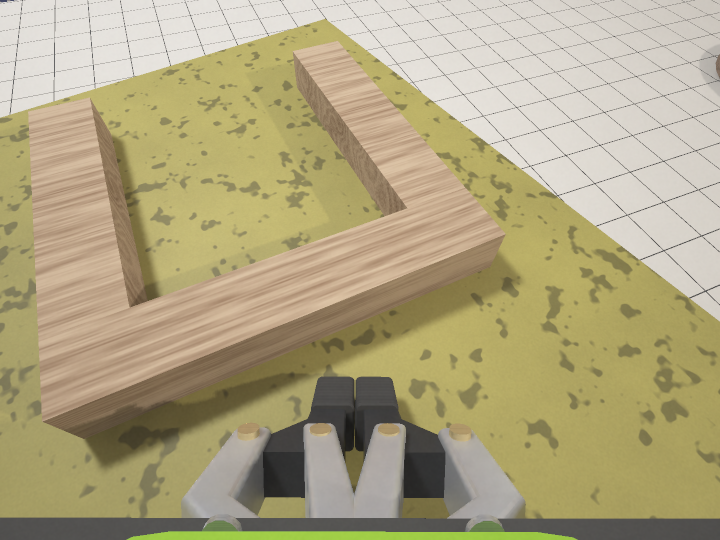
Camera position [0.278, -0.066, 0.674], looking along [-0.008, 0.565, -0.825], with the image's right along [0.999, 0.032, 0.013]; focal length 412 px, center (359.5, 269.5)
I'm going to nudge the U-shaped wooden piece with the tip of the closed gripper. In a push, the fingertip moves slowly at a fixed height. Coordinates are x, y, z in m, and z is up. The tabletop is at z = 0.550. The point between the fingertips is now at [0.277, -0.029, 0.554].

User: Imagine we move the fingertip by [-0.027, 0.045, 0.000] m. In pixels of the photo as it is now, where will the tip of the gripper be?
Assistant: [283, 266]

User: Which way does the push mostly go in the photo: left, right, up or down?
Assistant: up

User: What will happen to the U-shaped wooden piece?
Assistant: It slides along with almost no turn.

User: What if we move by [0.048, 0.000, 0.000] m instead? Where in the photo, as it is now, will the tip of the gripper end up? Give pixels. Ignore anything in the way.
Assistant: [519, 403]

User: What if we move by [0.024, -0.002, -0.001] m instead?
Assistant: [436, 407]
